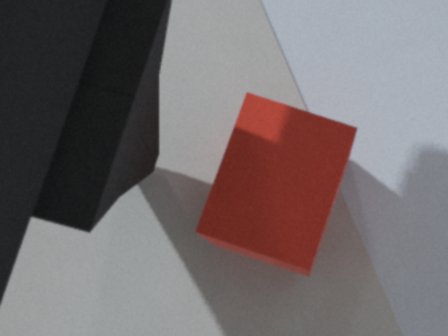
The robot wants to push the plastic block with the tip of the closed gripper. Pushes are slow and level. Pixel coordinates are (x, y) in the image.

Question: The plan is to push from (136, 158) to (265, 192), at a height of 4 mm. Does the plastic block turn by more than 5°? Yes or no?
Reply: No
